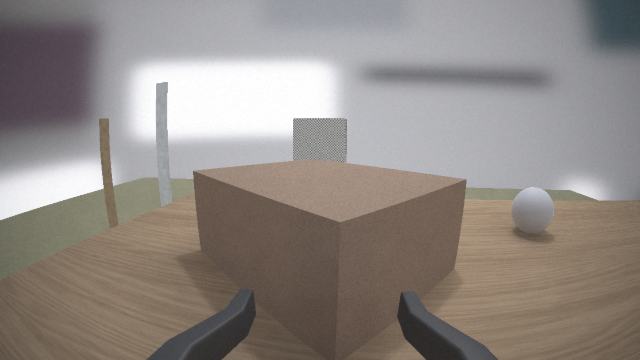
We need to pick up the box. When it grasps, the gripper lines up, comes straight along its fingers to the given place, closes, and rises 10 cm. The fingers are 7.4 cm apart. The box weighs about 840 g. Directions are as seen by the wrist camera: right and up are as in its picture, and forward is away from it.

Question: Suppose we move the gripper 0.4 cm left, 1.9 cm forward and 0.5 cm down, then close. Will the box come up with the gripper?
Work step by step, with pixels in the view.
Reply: Open fingertips: [255, 296] and [382, 299]
Their height above the table: 3.8 cm
Way in: clear.
The fingers overlap it by 1.7 cm from their tips.
They meet a corner or a slope.
That's too steep for friction to hold.
Answer: No.

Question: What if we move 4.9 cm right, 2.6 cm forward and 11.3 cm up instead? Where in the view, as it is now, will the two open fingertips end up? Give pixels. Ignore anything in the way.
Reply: [346, 94] and [463, 101]

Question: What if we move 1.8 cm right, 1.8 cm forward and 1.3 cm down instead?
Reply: [293, 312] and [418, 310]

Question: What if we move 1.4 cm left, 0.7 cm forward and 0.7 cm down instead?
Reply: [234, 308] and [370, 313]

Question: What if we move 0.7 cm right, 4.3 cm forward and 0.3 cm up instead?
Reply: [278, 272] and [391, 273]

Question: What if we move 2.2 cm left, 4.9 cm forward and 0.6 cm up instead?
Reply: [238, 263] and [347, 267]

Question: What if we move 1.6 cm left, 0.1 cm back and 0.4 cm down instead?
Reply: [224, 308] and [367, 315]

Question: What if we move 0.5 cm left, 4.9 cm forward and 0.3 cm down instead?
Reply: [263, 278] and [372, 280]

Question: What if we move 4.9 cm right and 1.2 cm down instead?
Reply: [349, 325] and [476, 314]
